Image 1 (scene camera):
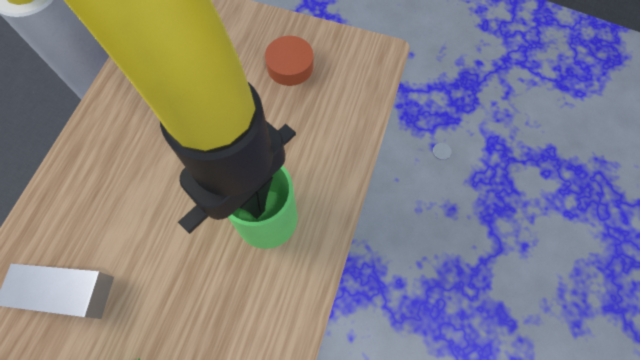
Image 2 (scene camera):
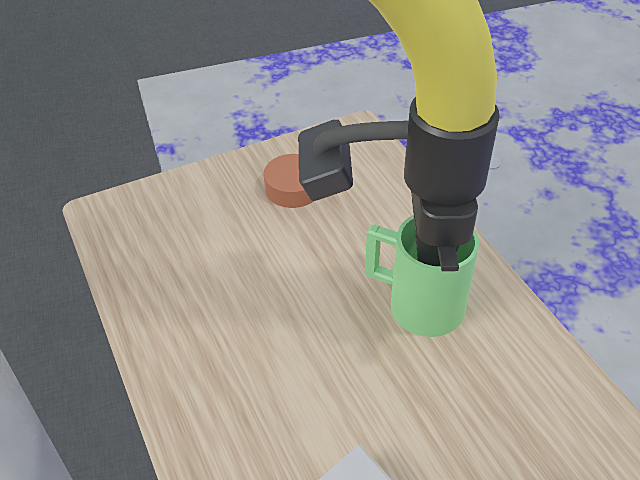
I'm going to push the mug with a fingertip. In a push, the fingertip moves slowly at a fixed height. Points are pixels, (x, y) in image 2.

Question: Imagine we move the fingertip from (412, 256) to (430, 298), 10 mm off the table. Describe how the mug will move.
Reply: It slides, and turns clockwise by about 25° (seen from above).
